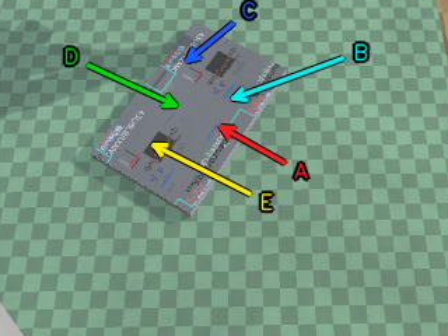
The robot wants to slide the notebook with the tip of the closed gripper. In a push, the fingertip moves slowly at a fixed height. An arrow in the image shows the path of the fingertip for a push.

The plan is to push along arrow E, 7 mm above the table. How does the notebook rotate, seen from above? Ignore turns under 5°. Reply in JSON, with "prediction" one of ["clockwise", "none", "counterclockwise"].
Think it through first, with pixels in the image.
The push goes from (249, 193) to (154, 145).
In the image, it goes mostly left.
The center of mass is at (193, 112).
The push's line passes below the center of mass.
Pushing left, below the center of mass, turns it clockwise.
Answer: {"prediction": "clockwise"}
